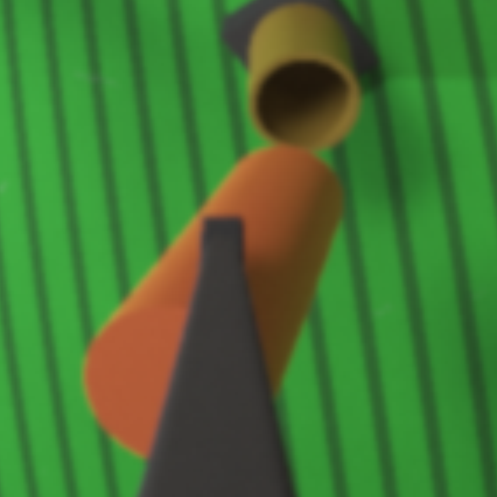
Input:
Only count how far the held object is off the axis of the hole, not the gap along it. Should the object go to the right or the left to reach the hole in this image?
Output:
The right

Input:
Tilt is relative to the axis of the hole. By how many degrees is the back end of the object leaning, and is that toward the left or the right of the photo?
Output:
9°, toward the left.

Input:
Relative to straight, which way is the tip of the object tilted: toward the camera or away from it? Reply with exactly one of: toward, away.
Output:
away
